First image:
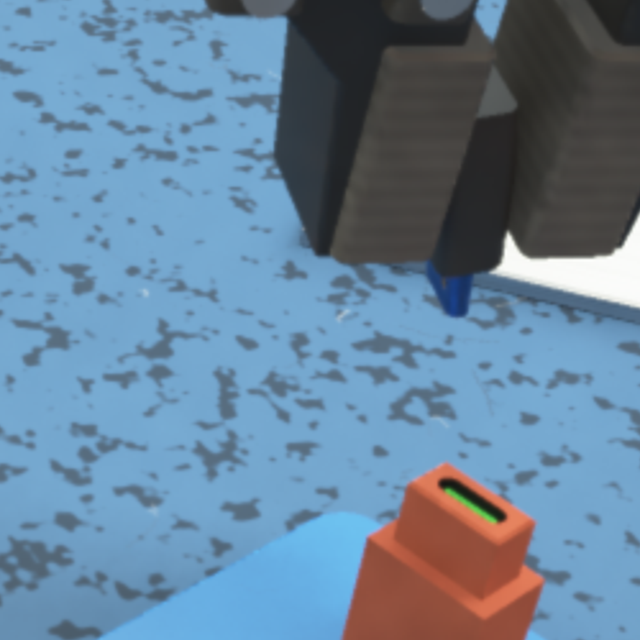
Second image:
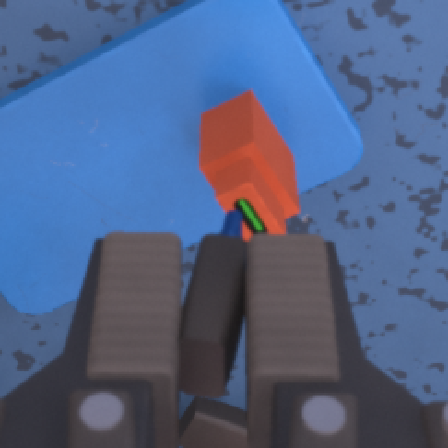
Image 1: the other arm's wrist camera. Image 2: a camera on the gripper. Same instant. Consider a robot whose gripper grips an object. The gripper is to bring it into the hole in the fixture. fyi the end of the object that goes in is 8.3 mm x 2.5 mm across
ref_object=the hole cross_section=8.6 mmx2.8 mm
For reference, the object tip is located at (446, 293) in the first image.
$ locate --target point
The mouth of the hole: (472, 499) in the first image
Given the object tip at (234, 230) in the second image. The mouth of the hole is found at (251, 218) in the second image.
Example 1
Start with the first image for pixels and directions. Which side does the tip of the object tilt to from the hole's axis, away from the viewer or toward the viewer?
away
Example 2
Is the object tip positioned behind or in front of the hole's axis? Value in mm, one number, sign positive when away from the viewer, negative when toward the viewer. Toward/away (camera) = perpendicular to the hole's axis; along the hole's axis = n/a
8.2
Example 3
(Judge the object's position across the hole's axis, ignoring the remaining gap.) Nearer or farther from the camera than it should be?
farther
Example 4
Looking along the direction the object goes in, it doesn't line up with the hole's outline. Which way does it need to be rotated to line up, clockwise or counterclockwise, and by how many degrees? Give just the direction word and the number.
counterclockwise 31
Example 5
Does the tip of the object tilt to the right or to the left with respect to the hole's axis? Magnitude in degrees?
right, 6°
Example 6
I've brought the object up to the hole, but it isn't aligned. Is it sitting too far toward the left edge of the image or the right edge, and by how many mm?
The left edge, 8.0 mm
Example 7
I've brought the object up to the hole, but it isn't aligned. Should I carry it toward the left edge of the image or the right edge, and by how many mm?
The right edge, 8.0 mm
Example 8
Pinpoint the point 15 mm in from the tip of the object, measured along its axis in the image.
(460, 174)
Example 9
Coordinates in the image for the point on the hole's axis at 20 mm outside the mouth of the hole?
(518, 340)
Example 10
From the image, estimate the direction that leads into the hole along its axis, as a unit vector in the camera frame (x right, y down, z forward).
[-0.10, 0.77, 0.63]
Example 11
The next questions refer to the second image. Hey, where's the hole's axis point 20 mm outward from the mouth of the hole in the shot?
(254, 299)
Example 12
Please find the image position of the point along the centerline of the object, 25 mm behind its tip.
(201, 367)
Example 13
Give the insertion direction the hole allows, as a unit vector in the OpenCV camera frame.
[0.01, -0.43, 0.90]
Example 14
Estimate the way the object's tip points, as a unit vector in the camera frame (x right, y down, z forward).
[0.19, -0.52, 0.84]
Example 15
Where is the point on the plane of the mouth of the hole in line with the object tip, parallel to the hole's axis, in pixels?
(233, 160)
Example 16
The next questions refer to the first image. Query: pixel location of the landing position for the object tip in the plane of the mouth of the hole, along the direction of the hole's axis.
(410, 437)
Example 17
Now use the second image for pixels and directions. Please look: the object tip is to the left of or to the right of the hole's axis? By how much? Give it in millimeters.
left, 2.6 mm
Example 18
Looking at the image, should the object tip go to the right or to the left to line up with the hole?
right
